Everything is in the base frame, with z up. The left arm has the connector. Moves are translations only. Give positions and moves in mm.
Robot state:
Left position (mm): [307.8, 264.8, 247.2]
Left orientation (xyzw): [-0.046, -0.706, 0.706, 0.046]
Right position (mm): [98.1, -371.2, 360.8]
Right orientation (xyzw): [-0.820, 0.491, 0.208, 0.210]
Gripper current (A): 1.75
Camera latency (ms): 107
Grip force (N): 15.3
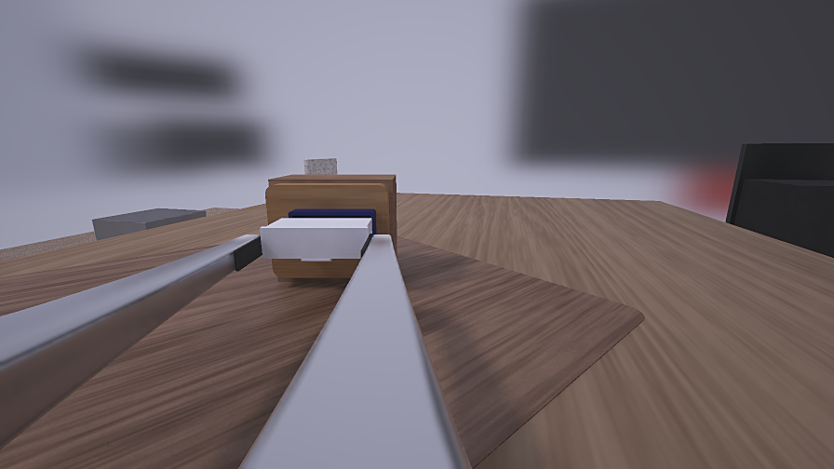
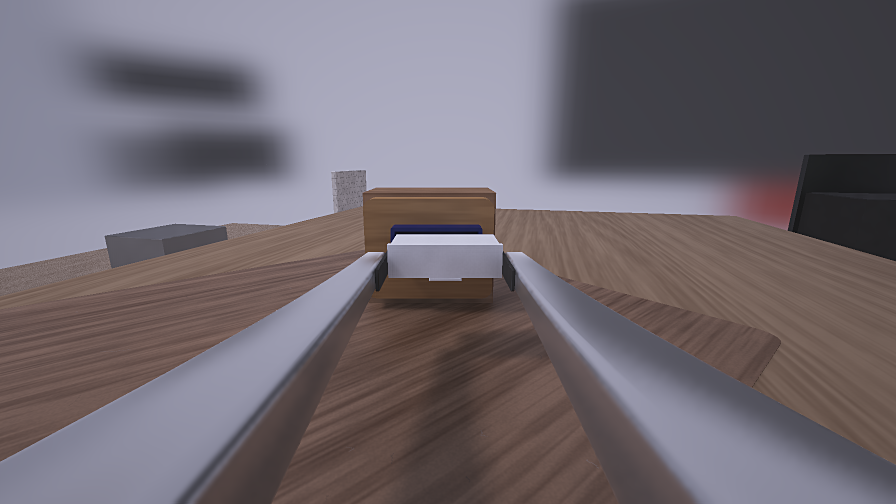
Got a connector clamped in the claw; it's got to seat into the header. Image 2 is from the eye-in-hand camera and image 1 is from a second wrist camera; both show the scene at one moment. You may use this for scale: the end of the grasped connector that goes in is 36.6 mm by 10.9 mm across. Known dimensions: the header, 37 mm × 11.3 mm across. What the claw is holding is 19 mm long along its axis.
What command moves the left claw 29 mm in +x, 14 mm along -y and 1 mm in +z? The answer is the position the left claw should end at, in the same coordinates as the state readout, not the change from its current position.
[336.8, 250.8, 248.2]
